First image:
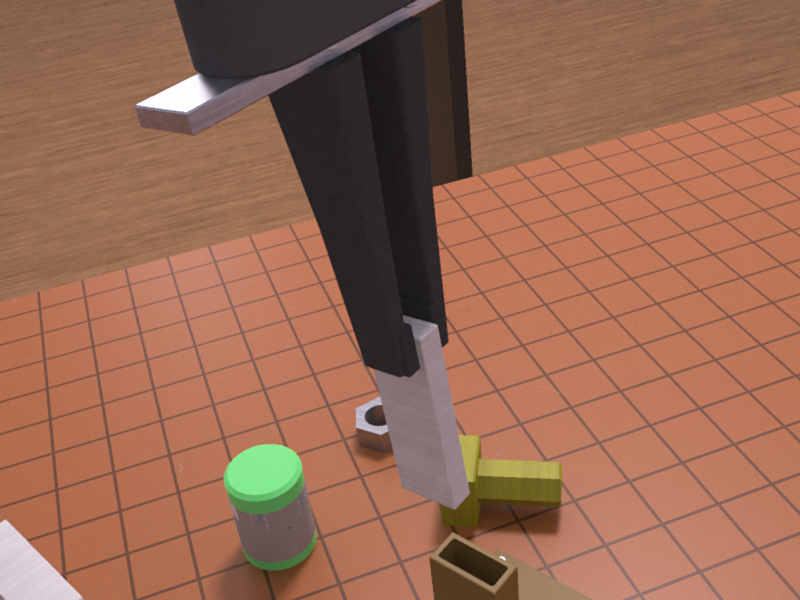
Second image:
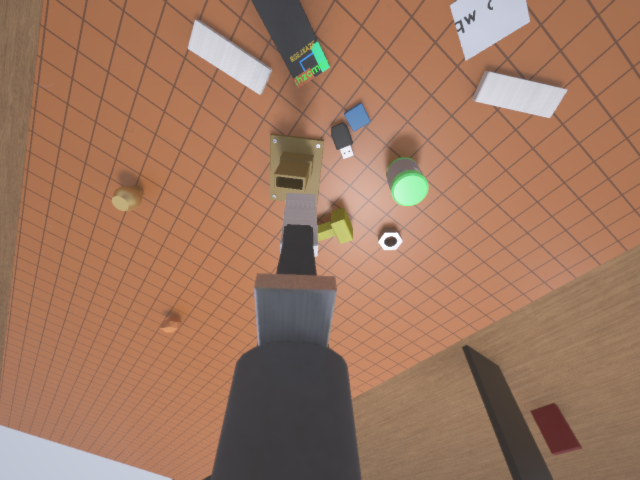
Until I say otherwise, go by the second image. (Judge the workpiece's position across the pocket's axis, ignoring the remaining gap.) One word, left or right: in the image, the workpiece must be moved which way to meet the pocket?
left
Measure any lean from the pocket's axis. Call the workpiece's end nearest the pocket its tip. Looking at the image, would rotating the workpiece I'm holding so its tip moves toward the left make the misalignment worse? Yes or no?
Yes
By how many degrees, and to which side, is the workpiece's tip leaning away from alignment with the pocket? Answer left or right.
6 degrees, left
